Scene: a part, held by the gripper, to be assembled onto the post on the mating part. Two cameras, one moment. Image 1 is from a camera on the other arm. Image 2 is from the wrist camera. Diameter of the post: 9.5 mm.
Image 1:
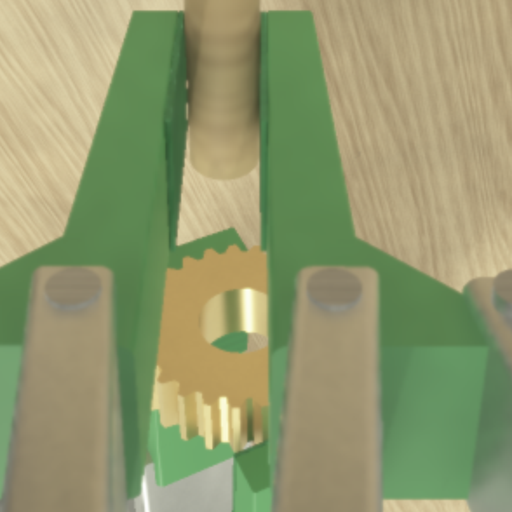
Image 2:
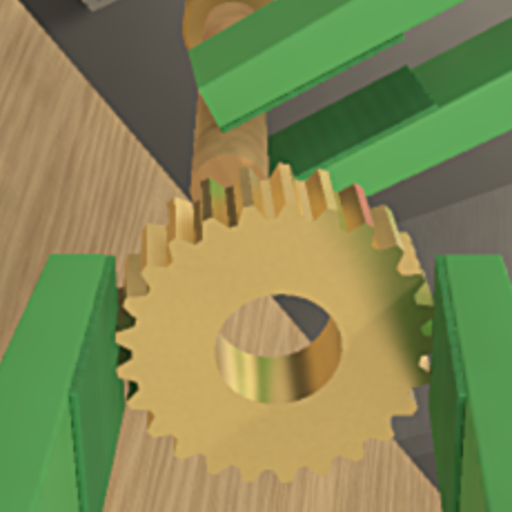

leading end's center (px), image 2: (272, 305)
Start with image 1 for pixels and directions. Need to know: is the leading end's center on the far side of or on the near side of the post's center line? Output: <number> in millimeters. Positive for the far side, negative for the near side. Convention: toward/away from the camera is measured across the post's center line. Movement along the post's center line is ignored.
-4.2
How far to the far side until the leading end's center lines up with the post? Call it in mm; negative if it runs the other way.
+4.2
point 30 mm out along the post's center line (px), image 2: (227, 312)
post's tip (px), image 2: (229, 190)
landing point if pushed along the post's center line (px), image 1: (240, 176)
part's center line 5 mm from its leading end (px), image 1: (241, 343)
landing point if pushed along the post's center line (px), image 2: (268, 191)
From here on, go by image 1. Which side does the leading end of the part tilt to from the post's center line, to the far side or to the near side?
far side
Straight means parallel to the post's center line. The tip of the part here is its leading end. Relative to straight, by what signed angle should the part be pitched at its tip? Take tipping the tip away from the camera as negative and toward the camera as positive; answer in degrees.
+3°
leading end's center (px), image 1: (240, 319)
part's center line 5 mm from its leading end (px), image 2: (275, 329)
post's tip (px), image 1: (224, 156)
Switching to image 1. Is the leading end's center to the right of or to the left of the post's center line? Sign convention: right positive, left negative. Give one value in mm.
+2.1
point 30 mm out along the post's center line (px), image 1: (226, 305)
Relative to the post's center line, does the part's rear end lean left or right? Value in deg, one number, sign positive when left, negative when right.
-1
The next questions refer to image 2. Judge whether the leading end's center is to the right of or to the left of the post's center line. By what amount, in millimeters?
right, 4.7 mm
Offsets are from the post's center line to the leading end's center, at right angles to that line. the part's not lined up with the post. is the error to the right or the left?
to the right
